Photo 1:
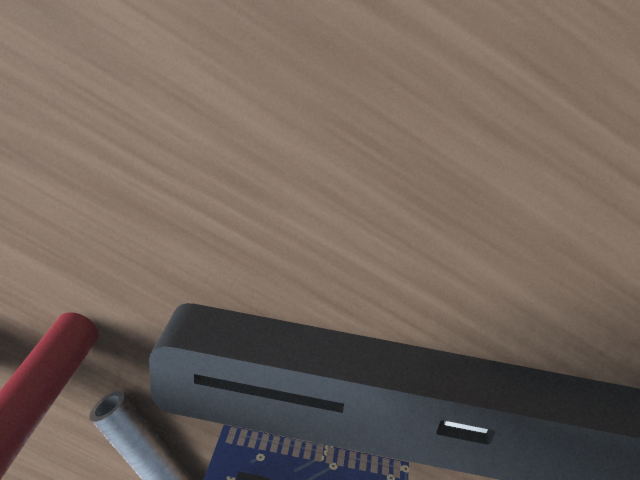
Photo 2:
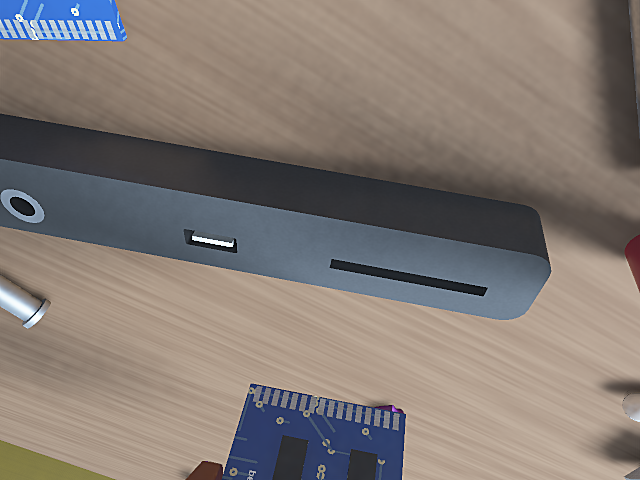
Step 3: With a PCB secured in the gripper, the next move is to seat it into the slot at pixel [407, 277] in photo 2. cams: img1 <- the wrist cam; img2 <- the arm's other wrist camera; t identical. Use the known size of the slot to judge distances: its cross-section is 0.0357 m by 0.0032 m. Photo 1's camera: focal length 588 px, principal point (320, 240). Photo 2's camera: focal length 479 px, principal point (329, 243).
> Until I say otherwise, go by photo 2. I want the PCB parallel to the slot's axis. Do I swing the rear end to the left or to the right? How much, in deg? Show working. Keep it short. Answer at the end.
Leading end at (327, 399)
10 mm back along its center line: (319, 445)
If it were straight, that would be at (319, 445)
The difference has a component of 0.0 px to the left
At about 4.92 px/mm, that's 0.0 / 4.92 = 0.0 mm
Its rear end leans asin(0.0 / 10) = 0° that way
Answer: 0 deg

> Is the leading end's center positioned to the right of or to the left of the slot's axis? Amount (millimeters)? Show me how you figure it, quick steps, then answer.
Leading end at (327, 399), slot at (407, 277)
Gap along the axis ≈ 24.5 mm
Pushed straight in, it lands at (343, 310)
Its miss has a component of 58.5 px to the left
Scale that way ≈ 4.18 px/mm
Offset = 58.5 / 4.18 = 14.0 mm
Answer: 14.0 mm left

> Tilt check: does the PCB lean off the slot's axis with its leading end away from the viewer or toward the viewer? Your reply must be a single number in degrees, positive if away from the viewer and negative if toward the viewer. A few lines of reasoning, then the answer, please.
Leading end at (327, 399)
10 mm back along its center line: (319, 445)
If it were straight, that would be at (319, 445)
The difference has a component of 0.8 px away from the viewer
At about 2.04 px/mm, that's 0.8 / 2.04 = 0.4 mm
Its rear end leans asin(0.4 / 10) = 2° that way, so its leading end points toward the viewer
Answer: -2

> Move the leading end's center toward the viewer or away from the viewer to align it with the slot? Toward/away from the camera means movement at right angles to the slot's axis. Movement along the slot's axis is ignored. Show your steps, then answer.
Photo 2: leading end at (327, 399), slot at (407, 277)
Photo 1: leading end at (315, 445), slot at (268, 393)
Let g be the gap along the axis, d the offset away from photo 2's camera, and s the offset to the right in photo 2
s ≈ -14.0 mm
In photo 2 it looks 27.7 mm out along the axis: 0.74 g + 0.67 d + 0.06 s = 27.7
In photo 1 it looks 6.5 mm out along the axis: 0.75 g - 0.65 d + 0.13 s = 6.5
Solving: g = 24.5 mm, d = 15.5 mm
Answer: toward

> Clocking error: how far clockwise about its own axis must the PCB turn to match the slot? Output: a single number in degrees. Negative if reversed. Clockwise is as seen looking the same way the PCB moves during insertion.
0

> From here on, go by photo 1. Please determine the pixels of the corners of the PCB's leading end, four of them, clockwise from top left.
(224, 423), (408, 461), (407, 467), (223, 429)

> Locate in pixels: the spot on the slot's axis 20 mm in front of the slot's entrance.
(247, 466)

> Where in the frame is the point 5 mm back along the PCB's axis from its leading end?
(310, 468)

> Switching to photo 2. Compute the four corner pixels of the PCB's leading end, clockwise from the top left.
(250, 382), (406, 413), (404, 416), (251, 386)

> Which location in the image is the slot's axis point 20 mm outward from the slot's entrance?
(402, 352)

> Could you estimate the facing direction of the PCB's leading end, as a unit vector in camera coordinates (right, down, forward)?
[0.17, -0.72, 0.68]

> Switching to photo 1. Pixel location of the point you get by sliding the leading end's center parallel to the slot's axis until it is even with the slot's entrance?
(331, 352)
